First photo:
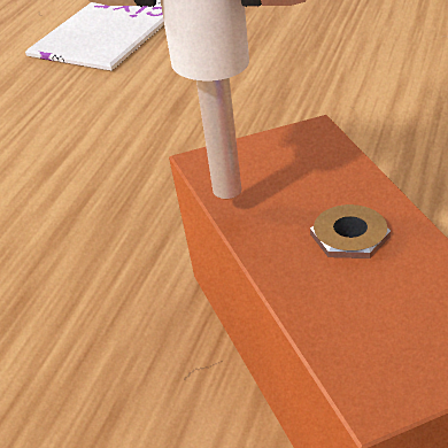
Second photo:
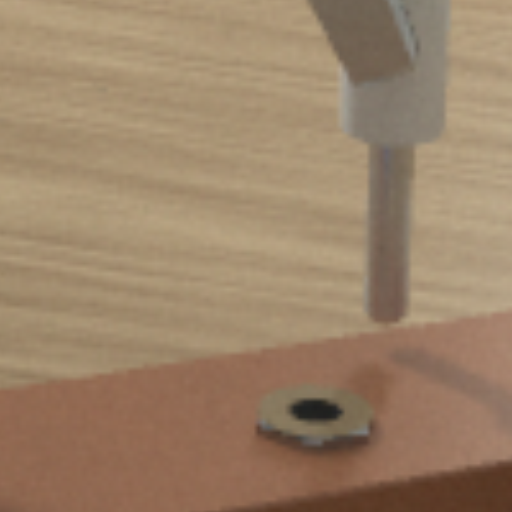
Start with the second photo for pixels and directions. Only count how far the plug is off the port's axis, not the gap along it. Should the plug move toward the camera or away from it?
toward
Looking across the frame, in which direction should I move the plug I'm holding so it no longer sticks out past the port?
To the left.
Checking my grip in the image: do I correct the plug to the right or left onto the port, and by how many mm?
Left, 6 mm
